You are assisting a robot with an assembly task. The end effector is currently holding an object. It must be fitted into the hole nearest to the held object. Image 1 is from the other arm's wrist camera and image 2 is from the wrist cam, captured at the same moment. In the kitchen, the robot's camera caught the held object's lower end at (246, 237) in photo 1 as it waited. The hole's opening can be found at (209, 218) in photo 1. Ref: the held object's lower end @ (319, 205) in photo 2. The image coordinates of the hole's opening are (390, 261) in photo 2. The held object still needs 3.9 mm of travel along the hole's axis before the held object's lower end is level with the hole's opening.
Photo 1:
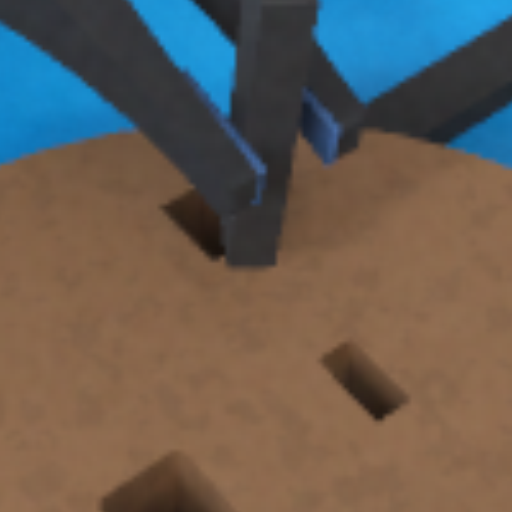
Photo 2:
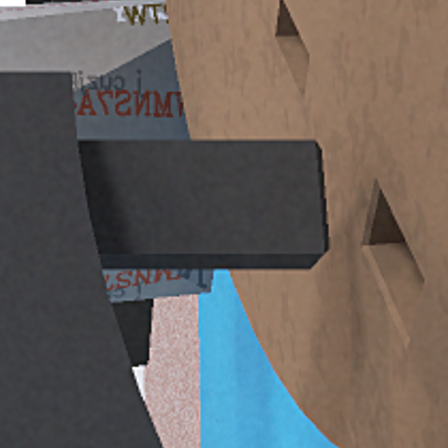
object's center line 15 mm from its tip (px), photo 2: (152, 205)
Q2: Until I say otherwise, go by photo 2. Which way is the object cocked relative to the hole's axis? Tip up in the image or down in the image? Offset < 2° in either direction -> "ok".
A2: down
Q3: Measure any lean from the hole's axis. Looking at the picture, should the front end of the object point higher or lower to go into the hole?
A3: higher
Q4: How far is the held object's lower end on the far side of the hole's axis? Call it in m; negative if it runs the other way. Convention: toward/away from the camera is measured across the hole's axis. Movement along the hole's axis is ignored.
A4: +0.0055
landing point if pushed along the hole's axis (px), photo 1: (245, 255)
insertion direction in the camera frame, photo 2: [0.99, -0.08, 0.07]
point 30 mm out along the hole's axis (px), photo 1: (211, 69)
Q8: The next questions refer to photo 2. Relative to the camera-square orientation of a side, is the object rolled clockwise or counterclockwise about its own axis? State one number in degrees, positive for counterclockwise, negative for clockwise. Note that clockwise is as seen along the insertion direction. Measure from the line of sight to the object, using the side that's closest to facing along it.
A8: +16
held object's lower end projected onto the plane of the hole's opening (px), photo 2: (362, 202)
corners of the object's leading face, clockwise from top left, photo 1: (223, 209), (260, 206), (269, 265), (231, 267)
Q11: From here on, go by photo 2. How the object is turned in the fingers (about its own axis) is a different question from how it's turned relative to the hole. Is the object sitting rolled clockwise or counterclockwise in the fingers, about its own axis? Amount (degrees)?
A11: clockwise, 28°
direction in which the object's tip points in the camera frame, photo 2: [1.00, 0.00, 0.00]
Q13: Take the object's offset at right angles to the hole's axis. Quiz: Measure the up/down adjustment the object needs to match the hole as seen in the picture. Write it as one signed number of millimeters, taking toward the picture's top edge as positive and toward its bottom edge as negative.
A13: -5.4 mm
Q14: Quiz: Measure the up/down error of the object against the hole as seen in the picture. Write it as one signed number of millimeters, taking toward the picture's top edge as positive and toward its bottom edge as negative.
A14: +5.4 mm
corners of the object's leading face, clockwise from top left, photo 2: (321, 149), (329, 248), (317, 261), (310, 166)
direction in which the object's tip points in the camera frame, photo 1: [-0.04, 0.63, 0.78]
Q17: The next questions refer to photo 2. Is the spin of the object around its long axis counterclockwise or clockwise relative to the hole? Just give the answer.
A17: clockwise
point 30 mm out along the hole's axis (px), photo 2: (40, 292)
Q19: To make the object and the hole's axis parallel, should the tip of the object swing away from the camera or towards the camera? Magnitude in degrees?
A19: away, 3°
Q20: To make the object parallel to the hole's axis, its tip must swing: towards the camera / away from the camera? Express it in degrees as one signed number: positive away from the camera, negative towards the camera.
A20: +3
